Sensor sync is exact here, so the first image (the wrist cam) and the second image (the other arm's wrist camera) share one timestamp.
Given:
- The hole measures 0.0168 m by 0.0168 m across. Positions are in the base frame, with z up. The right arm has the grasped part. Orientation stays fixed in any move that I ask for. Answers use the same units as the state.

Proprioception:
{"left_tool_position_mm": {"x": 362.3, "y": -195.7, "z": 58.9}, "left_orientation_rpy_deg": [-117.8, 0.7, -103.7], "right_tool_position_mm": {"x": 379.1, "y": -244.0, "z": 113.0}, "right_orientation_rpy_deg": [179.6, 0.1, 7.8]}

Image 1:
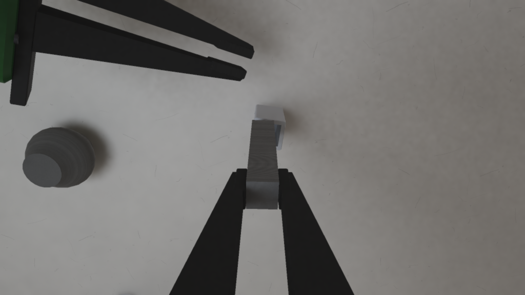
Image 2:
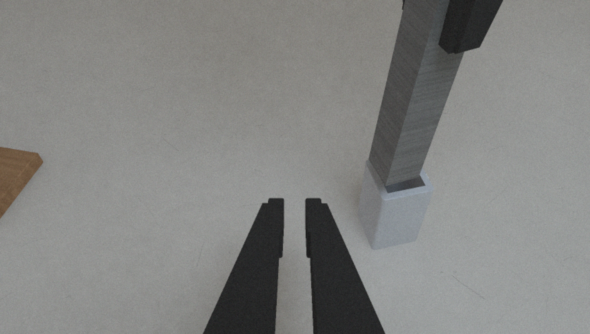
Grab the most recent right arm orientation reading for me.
[179.6, 0.1, 7.8]
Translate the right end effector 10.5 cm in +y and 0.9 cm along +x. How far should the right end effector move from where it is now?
{"x": 9.0, "y": 105.0, "z": 0.0}
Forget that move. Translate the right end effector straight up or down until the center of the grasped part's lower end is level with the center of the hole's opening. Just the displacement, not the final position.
{"x": 0.0, "y": 0.0, "z": -11.6}
